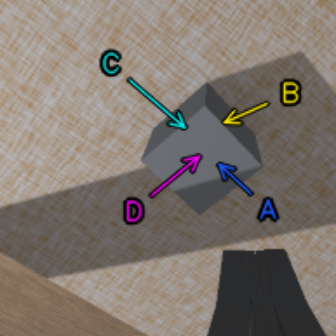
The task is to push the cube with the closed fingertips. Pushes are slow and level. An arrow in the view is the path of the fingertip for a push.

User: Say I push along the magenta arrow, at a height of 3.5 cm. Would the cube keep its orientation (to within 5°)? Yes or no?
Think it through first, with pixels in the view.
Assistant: The push goes from (151, 195) to (198, 156).
In the view, it goes mostly right.
The center of mass is at (203, 146). Projected to the push's height, it's at (202, 152).
The push's line passes through the center of mass.
Pushing right, through the center of mass, slides it with almost no turn.
Answer: Yes
